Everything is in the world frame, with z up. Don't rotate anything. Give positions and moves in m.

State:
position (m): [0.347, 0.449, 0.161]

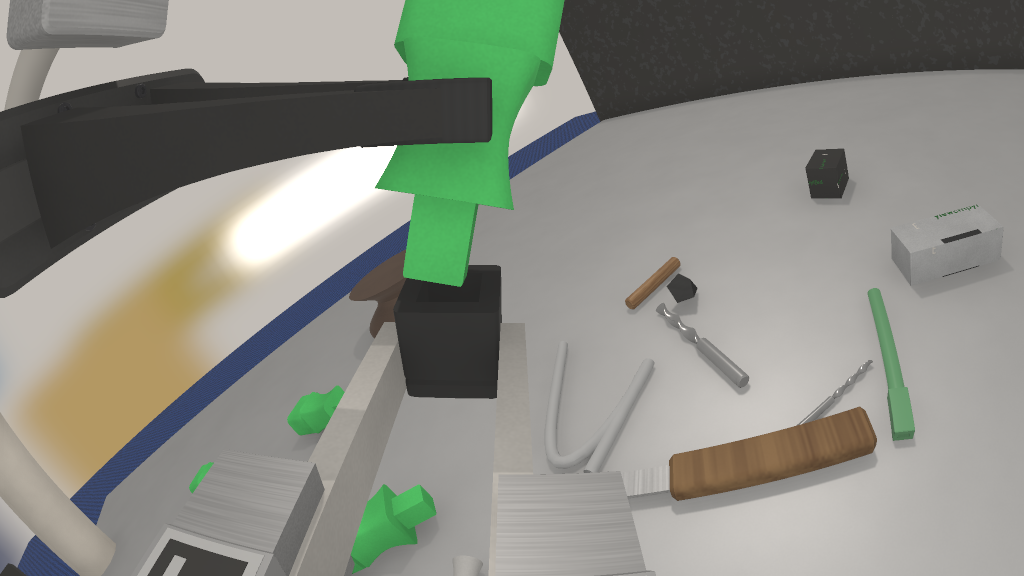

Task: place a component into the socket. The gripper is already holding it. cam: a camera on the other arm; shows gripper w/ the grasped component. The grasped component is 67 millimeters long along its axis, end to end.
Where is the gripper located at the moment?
[0.347, 0.449, 0.161]
